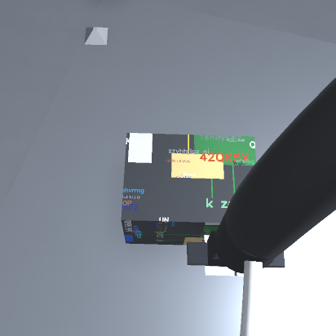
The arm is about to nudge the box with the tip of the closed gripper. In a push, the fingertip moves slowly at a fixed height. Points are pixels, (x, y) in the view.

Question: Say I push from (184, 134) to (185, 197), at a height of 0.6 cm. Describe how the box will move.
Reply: It slides along with almost no turn.
